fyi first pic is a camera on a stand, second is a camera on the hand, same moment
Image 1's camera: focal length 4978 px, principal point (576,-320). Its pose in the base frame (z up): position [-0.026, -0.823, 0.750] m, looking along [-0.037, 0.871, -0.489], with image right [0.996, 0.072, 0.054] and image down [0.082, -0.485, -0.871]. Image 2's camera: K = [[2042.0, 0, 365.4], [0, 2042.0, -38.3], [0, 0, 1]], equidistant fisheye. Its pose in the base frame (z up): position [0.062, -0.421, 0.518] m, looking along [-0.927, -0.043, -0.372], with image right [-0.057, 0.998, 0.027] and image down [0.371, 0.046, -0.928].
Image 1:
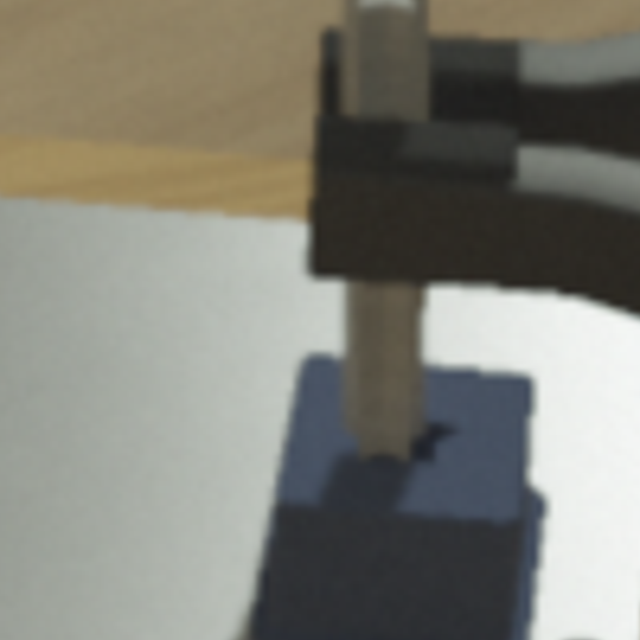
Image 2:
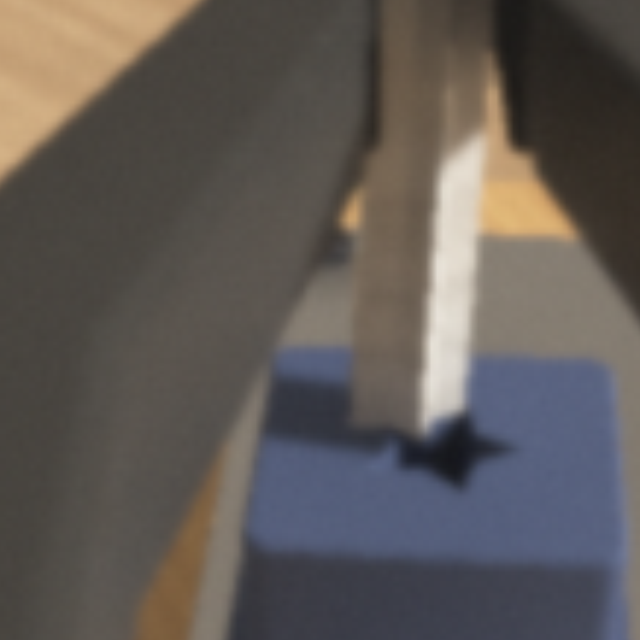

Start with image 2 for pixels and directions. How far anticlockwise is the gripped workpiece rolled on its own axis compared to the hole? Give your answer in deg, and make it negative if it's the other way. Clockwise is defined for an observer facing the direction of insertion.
4.2
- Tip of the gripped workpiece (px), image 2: (400,409)
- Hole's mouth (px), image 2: (439,445)
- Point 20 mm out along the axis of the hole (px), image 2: (453,194)
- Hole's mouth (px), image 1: (407,434)
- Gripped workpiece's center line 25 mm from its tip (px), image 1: (385,233)

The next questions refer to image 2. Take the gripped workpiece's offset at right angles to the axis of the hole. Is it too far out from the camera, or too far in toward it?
Too far out from the camera, 2.1 mm.
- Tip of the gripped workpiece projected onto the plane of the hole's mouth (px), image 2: (399,426)
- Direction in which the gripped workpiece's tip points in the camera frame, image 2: [-0.05, 0.94, 0.34]
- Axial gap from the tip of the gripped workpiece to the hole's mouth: 1.5 mm

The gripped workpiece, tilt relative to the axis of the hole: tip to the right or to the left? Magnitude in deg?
1.2° left
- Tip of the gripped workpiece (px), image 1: (384,438)
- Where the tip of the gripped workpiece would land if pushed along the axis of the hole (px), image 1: (383,450)
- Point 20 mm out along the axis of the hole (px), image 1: (414,274)

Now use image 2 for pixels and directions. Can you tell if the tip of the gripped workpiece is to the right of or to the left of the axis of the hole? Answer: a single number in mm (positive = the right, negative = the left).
-2.9

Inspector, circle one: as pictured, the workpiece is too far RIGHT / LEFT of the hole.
Left
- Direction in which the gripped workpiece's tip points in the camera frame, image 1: [-0.02, 0.88, 0.47]
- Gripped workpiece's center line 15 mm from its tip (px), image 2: (412,221)
